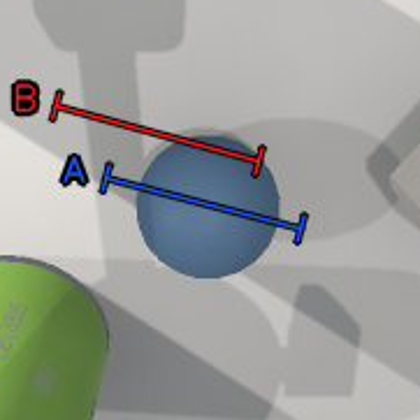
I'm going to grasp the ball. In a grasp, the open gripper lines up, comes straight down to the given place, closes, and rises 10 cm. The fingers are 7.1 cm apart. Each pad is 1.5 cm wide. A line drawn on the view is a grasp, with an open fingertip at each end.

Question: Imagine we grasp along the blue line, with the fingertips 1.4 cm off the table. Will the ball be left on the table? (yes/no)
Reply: no
